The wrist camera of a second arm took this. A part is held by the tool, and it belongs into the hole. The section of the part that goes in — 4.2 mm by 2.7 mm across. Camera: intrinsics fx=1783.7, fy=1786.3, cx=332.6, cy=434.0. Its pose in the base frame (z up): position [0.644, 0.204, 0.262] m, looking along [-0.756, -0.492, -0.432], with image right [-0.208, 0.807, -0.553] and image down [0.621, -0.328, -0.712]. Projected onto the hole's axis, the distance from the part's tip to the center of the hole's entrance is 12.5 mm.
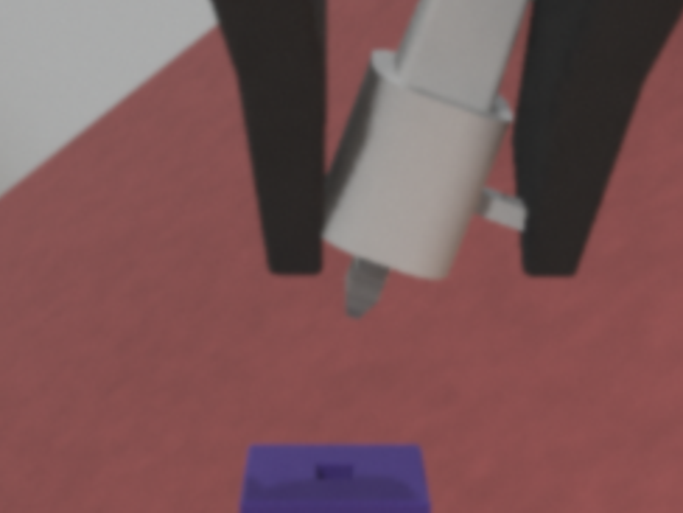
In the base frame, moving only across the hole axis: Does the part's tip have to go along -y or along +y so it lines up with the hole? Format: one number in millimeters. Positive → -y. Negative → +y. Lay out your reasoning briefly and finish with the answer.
Move right ≈ -1.3 mm, along [-0.20, 0.81, -0.55]
Move farther from the camera ≈ -3.1 mm, along [-0.90, -0.38, -0.22]
y: -1.3 × 0.81 + -3.1 × -0.38 = 0.1 mm
Answer: -0.1
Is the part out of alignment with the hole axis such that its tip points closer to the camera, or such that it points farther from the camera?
Farther
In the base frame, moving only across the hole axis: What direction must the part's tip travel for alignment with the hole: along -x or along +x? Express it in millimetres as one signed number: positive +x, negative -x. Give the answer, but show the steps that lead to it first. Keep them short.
Move right ≈ -1.3 mm, along [-0.20, 0.81, -0.55]
Move farther from the camera ≈ -3.1 mm, along [-0.90, -0.38, -0.22]
x: -1.3 × -0.2 + -3.1 × -0.9 = 3.1 mm
Answer: 3.1
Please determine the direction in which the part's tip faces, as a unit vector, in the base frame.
[0.31, -0.75, -0.59]
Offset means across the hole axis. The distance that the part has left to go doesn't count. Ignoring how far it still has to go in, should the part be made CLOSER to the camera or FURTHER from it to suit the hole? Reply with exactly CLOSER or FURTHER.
CLOSER
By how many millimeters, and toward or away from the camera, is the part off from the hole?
3.1 mm away from the camera.
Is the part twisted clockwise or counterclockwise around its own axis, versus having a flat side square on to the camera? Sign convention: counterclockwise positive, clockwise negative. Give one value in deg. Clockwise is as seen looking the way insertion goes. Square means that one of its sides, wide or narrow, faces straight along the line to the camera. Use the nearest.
8
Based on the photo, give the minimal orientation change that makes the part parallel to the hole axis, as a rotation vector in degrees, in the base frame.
[20, 1, 9]
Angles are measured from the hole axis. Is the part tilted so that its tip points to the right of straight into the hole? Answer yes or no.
no
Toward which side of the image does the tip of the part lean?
Left
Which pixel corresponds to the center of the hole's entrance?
(335, 470)
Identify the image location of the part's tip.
(351, 313)
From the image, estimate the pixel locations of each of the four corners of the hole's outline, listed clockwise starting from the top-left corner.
(317, 462), (352, 462), (352, 478), (317, 478)
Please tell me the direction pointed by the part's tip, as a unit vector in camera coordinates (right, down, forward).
[-0.34, 0.86, 0.39]
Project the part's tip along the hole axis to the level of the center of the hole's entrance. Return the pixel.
(351, 459)
